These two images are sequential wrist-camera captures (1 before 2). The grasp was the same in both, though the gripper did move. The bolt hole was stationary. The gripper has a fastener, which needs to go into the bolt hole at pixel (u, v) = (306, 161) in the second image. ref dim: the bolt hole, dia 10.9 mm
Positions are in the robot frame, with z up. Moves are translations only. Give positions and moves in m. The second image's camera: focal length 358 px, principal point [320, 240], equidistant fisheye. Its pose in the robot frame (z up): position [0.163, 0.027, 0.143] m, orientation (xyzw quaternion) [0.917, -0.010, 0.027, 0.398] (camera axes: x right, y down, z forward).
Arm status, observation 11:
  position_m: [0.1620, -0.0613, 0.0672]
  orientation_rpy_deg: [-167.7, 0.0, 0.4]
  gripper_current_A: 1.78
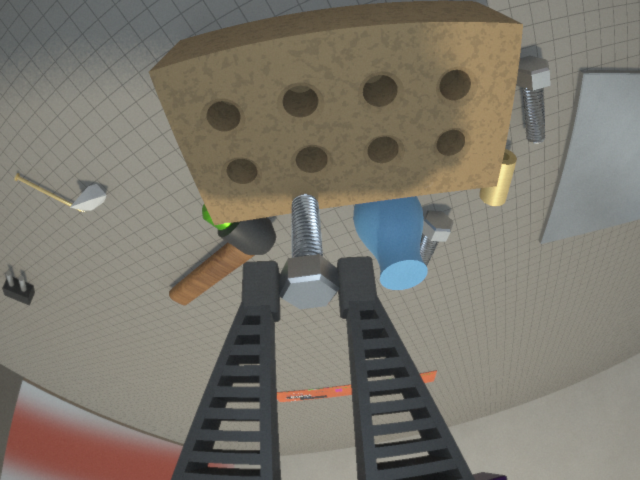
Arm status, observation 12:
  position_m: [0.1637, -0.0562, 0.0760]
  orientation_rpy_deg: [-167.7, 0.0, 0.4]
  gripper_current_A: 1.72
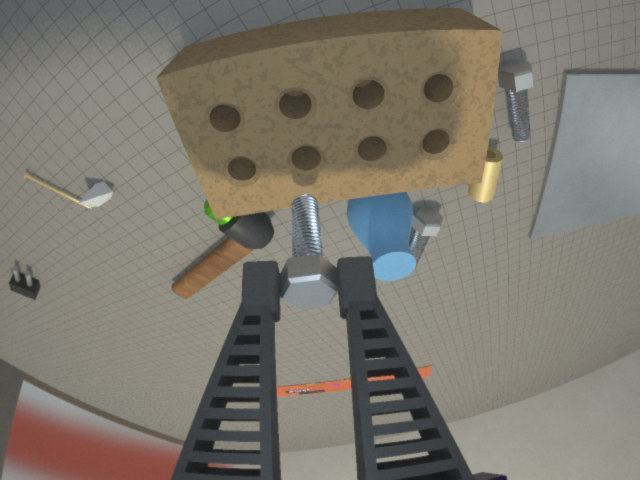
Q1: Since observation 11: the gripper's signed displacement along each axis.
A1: [0.0017, 0.0051, 0.0088]
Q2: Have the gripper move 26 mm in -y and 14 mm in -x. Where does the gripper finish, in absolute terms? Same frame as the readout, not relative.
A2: [0.1497, -0.0822, 0.0760]
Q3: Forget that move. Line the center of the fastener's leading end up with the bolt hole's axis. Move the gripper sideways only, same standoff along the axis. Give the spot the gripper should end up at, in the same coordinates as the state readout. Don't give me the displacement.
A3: [0.1647, -0.0453, 0.0760]
